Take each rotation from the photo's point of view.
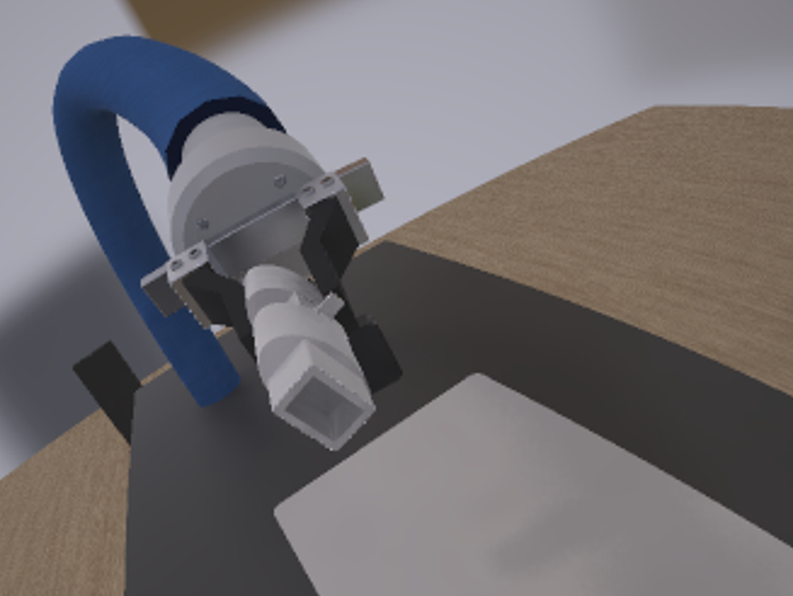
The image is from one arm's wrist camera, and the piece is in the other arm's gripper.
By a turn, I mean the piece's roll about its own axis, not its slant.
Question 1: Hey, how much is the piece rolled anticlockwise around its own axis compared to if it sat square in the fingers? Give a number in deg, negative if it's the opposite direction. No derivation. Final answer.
+23.1
